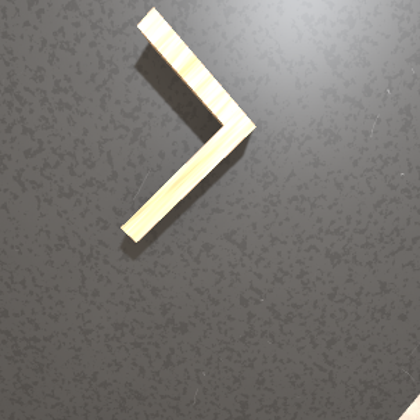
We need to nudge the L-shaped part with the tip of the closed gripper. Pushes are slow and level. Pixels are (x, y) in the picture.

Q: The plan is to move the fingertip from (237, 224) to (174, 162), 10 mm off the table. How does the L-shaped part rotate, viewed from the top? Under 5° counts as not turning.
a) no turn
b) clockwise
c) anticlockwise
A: b
